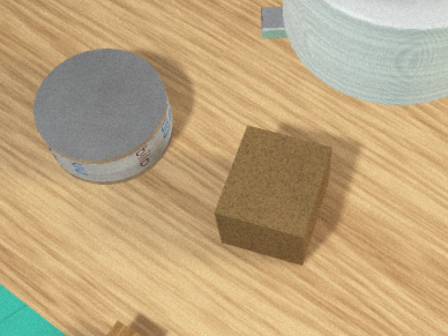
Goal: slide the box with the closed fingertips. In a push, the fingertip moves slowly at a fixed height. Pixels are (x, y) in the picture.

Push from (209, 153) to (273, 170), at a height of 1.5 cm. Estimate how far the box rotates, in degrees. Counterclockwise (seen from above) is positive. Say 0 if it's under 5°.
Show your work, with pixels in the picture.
In the picture, it goes mostly right.
The center of mass is at (275, 196). Projected to the push's height, it's at (275, 202).
The push's line passes above the center of mass.
Pushing right, above the center of mass, turns it clockwise.
Answer: -37
